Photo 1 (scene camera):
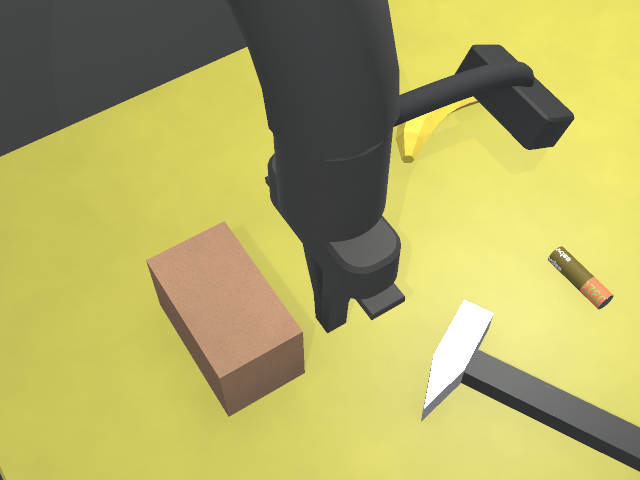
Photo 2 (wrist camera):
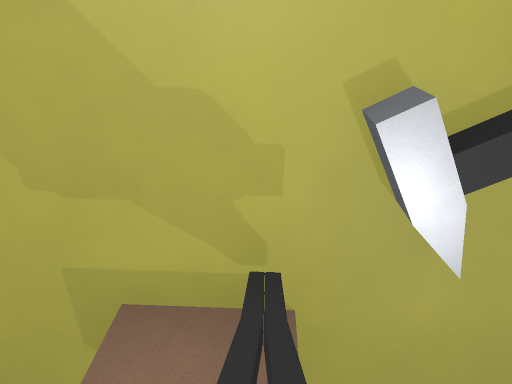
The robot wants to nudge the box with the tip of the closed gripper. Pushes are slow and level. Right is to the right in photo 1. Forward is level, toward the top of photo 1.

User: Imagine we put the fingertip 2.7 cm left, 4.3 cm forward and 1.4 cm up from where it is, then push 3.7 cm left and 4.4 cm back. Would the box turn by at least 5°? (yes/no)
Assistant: no
